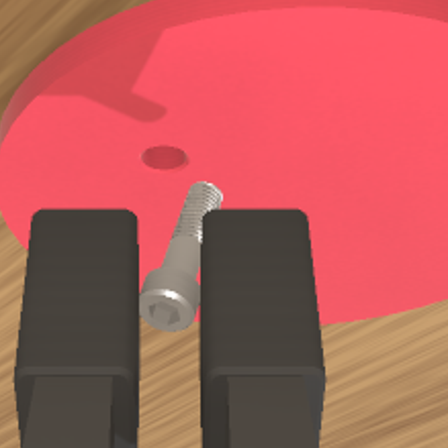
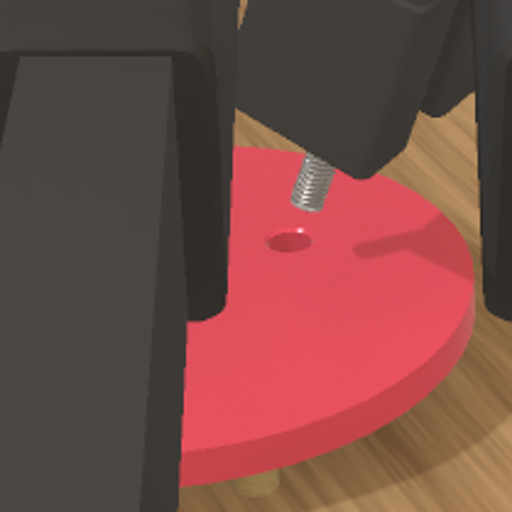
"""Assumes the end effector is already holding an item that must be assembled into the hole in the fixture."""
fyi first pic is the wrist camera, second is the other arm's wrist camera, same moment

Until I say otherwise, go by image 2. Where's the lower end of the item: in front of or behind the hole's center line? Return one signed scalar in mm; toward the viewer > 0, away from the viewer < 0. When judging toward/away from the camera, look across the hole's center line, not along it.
6.9

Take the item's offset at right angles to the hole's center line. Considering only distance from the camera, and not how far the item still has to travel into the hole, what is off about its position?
It is too close to the camera

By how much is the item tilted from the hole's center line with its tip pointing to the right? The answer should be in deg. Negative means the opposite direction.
-21

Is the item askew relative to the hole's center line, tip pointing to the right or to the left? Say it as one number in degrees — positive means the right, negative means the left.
-21

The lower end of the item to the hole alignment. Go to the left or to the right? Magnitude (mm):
Left, 2.1 mm

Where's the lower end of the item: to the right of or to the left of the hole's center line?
Right
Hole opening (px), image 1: (163, 160)
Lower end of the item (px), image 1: (205, 194)
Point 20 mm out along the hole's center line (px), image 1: (163, 312)
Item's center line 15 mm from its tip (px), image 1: (173, 288)
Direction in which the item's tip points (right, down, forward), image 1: [0.24, -0.73, 0.64]
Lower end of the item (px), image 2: (305, 204)
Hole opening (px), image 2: (289, 240)
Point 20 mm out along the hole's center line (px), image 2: (279, 85)
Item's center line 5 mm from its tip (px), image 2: (319, 165)
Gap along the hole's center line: 8.0 mm
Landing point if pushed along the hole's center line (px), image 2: (309, 266)
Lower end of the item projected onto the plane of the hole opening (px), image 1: (205, 133)
